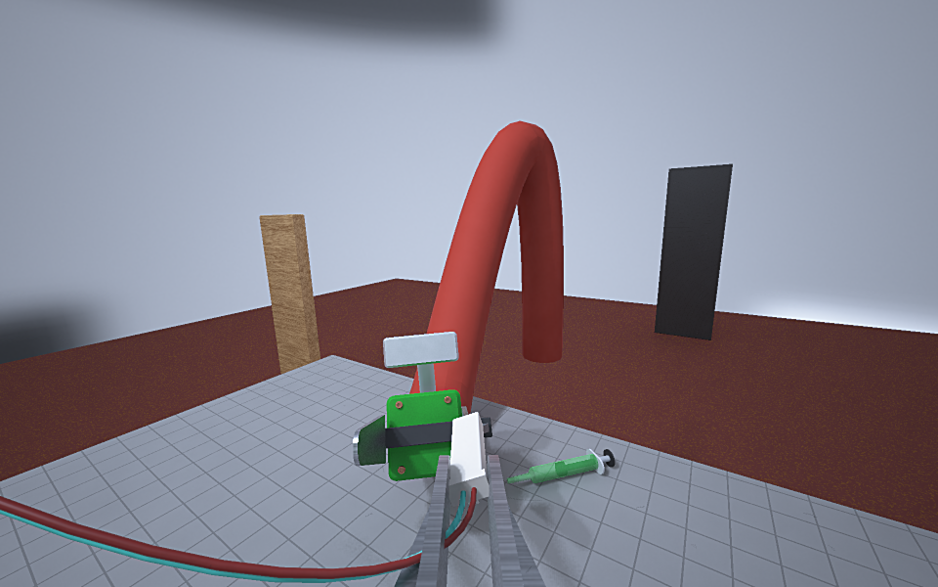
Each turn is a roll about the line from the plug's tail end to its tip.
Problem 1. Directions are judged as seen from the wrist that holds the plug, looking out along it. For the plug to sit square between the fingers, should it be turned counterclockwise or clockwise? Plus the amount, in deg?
Clockwise, 18 degrees

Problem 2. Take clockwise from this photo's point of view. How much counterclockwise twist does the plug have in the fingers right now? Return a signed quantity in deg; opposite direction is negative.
+18

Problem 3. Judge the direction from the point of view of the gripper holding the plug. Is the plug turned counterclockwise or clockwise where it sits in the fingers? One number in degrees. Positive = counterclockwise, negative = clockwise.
+18

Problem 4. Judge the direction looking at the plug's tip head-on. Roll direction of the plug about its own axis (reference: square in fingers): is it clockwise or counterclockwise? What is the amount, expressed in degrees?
Clockwise, 18 degrees
